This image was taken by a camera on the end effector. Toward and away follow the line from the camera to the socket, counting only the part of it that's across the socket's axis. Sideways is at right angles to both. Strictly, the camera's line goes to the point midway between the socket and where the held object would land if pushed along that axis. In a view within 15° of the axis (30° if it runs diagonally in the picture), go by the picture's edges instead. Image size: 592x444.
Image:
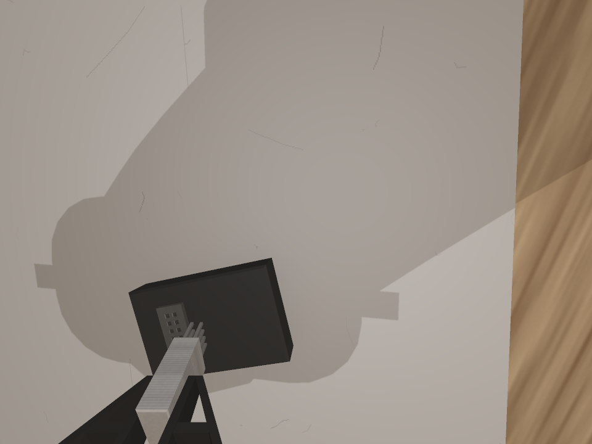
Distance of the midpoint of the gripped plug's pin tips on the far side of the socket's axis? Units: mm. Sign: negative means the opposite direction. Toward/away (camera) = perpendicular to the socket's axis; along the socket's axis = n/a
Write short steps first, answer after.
Tip at (199, 333), socket at (174, 327)
Gap along the axis ≈ 7.6 mm
Pushed straight in, it lands at (211, 320)
Its miss has a component of 31.7 px to the near side
Scale that way ≈ 2.89 px/mm
Offset = 31.7 / 2.89 = 11.0 mm
Final answer: -11.0

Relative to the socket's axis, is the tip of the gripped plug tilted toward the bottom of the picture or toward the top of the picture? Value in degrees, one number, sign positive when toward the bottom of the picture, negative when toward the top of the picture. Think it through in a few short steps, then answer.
Tip at (199, 333)
20 mm back along its center line: (164, 412)
If it were straight, that would be at (148, 388)
The difference has a component of 29.0 px toward the bottom of the picture
At about 4.96 px/mm, that's 29.0 / 4.96 = 5.8 mm
Its tail end leans asin(5.8 / 20) = 17° that way, so its tip points toward the top of the picture
Final answer: -17

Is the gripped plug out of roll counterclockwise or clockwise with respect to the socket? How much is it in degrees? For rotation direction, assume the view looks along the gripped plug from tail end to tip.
Clockwise, 14 deg

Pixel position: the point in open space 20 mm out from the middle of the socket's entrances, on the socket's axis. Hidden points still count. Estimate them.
(123, 370)

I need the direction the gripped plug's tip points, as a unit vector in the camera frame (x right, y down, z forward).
[0.00, -0.40, 0.92]

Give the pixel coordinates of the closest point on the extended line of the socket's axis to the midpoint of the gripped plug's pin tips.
(158, 340)

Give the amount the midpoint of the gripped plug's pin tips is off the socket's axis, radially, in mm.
12.8 mm
